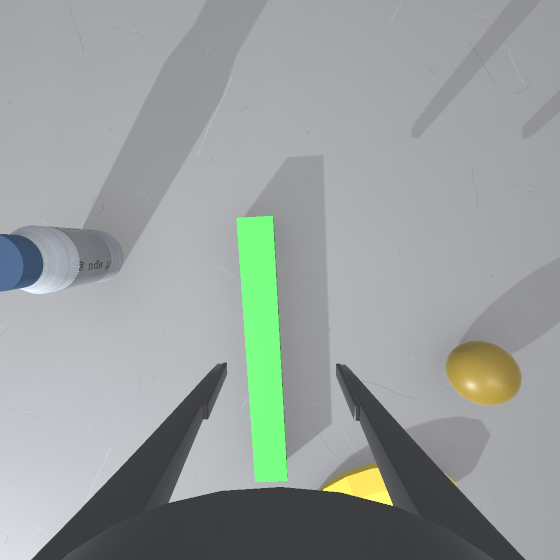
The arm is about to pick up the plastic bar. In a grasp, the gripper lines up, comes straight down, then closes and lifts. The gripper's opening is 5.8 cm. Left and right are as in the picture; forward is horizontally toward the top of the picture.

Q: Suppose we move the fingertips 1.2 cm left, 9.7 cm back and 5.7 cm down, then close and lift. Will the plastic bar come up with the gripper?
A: Yes.

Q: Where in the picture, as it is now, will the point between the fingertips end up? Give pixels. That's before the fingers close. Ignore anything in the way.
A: [266, 455]

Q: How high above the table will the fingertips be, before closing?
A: 1.1 cm
